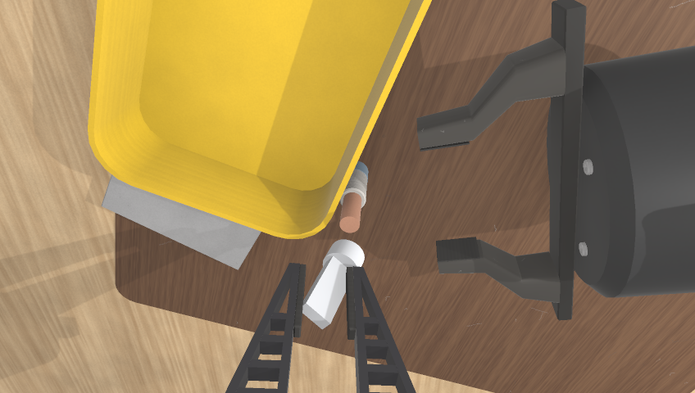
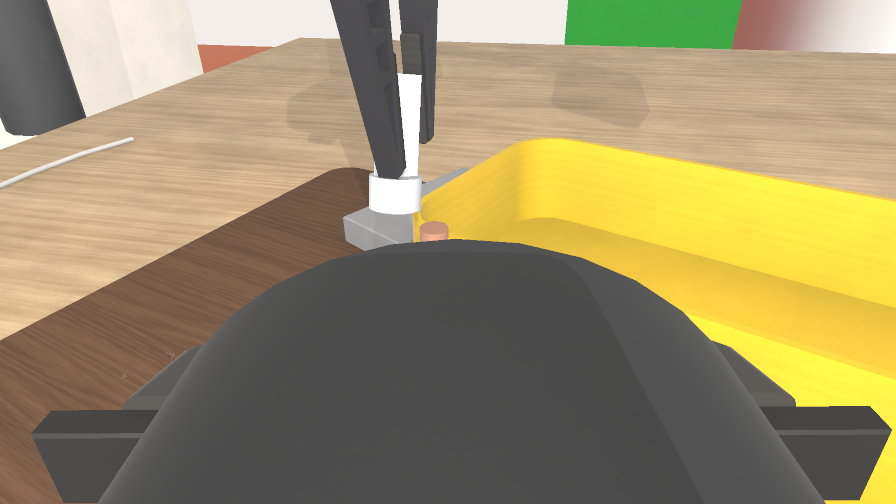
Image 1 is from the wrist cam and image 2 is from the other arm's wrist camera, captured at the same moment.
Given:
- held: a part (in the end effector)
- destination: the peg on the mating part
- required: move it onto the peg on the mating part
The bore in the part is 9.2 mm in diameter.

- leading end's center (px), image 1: [347, 253]
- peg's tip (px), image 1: [349, 224]
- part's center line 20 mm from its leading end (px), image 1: [331, 284]
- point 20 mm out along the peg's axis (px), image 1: [346, 254]
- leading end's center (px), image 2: [394, 208]
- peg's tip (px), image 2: [434, 227]
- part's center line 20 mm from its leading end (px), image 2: [396, 140]
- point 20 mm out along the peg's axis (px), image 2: [432, 163]
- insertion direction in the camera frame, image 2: [0.01, 0.86, 0.50]
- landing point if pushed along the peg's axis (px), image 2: [395, 223]
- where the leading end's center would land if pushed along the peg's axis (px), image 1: [348, 246]
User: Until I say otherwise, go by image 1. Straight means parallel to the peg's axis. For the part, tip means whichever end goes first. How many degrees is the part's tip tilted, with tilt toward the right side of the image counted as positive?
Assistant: 14.2°
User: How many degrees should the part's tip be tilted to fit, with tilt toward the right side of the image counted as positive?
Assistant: -14.2°
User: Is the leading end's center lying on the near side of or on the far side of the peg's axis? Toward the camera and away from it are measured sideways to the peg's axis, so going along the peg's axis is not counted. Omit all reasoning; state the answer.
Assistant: far side
